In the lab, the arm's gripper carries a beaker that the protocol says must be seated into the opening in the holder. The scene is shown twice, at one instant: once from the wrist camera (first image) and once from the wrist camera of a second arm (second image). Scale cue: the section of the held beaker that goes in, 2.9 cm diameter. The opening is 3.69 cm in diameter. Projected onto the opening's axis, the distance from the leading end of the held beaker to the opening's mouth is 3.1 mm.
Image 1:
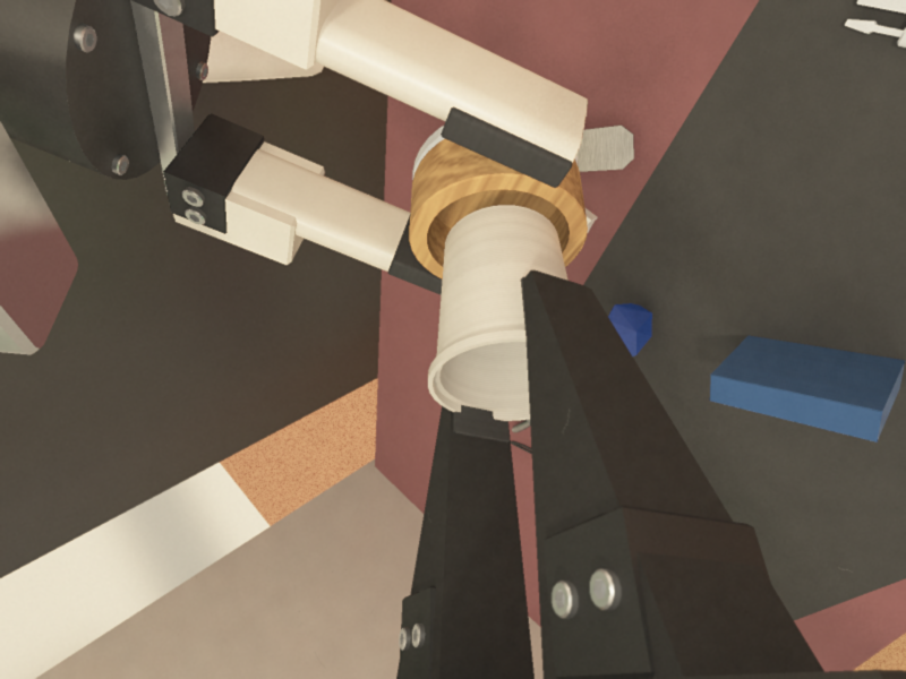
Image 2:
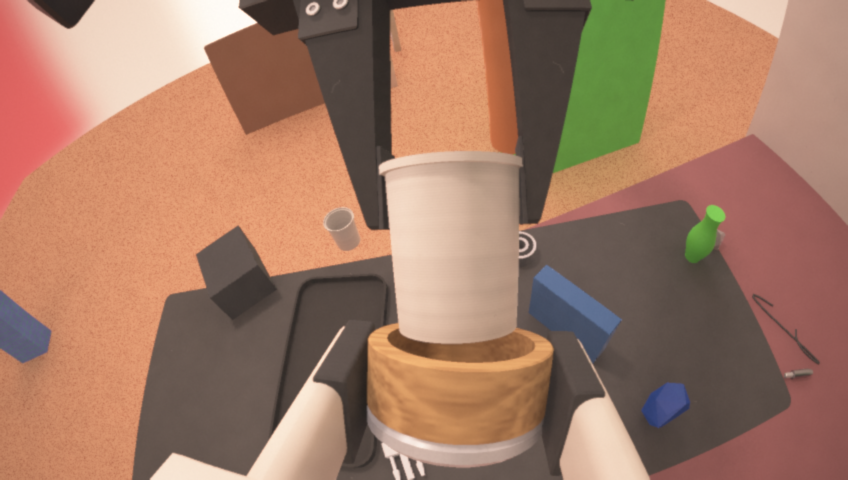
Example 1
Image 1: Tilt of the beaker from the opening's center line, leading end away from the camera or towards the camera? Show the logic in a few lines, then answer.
If it were straight, the beaker would be seen about 52° from end-on
It's seen about 47° from end-on
Its rear end leans 52 - 47 = 5° towards the camera, so its leading end points away from the camera
So: Away

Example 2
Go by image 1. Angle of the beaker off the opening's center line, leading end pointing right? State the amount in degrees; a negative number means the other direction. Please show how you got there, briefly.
Leading end at (501, 248)
30 mm back along its center line: (508, 346)
If it were straight, that would be at (506, 352)
The difference has a component of 2.2 px right
At about 4.43 px/mm, that's 2.2 / 4.43 = 0.5 mm
Its rear end leans asin(0.5 / 30) = 1° that way, so its leading end points left
So: -1

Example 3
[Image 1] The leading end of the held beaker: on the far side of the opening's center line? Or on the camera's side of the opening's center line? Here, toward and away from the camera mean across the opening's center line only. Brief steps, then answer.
Image 1: leading end at (501, 248), opening at (497, 241)
Image 2: leading end at (457, 326), opening at (461, 339)
Let g be the gap along the axis, d the offset away from image 1's camera, and s the offset to the right in image 1
s ≈ 0.9 mm
In image 1 it looks 1.9 mm out along the axis: 0.77 g + 0.63 d = 1.9
In image 2 it looks -1.1 mm across the axis (right is positive): 0.9 d - 0.44 s = -1.1
Solving: g = 3.1 mm, d = -0.8 mm
So: Camera's side
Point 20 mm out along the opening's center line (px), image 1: (500, 306)
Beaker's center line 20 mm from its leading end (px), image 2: (455, 246)
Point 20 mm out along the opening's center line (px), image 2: (466, 259)
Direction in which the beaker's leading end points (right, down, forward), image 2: [0.04, 1.00, 0.02]
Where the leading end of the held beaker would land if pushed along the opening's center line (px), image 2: (457, 338)
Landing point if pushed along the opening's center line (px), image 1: (500, 239)
